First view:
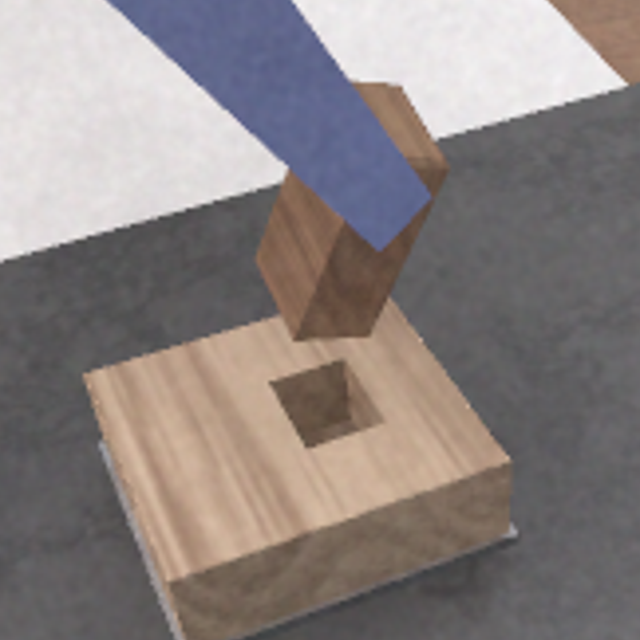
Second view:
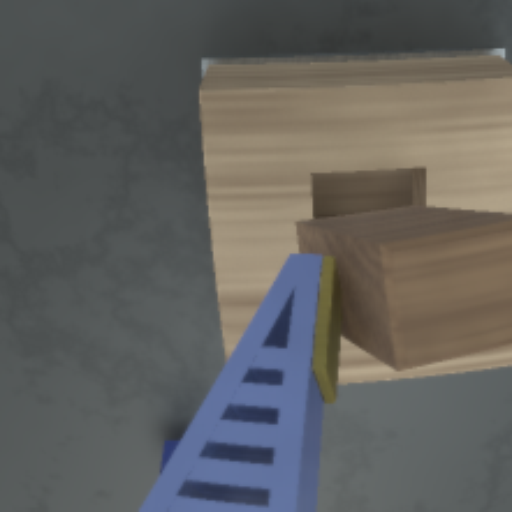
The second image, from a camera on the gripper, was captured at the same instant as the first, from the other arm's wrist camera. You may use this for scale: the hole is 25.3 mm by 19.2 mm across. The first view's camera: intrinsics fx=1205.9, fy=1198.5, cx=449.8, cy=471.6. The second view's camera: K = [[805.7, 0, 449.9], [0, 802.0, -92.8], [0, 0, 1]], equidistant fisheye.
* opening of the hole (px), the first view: (326, 402)
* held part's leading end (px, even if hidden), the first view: (310, 301)
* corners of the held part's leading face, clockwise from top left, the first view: (260, 267), (324, 265), (360, 336), (295, 340)
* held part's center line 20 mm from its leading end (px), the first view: (338, 233)
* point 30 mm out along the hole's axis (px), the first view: (312, 297)
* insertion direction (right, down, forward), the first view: [0.02, 0.70, 0.71]
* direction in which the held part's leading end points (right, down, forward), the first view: [-0.37, 0.60, 0.71]
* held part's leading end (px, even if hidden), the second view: (360, 258)
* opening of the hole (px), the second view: (370, 210)
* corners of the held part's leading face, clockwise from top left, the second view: (300, 226), (408, 211), (418, 287), (311, 305)
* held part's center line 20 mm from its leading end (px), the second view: (397, 270)
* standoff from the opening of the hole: 25.4 mm
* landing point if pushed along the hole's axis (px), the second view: (348, 208)
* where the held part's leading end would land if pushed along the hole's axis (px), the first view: (321, 389)
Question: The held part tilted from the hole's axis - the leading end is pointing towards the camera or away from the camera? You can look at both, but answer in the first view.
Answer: away
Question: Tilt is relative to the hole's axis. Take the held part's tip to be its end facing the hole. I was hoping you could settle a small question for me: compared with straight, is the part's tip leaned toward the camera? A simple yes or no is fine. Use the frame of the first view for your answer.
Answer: No
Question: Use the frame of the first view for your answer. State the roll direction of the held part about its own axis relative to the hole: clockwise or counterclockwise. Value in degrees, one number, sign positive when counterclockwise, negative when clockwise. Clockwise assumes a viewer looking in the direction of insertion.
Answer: 1
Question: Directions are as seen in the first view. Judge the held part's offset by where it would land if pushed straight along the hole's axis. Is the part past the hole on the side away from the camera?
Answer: Yes
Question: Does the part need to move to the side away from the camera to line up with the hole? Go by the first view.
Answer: No
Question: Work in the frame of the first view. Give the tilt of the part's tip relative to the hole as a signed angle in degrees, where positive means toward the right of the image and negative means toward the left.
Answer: -22°
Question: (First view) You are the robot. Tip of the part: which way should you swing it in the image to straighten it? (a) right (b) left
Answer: a
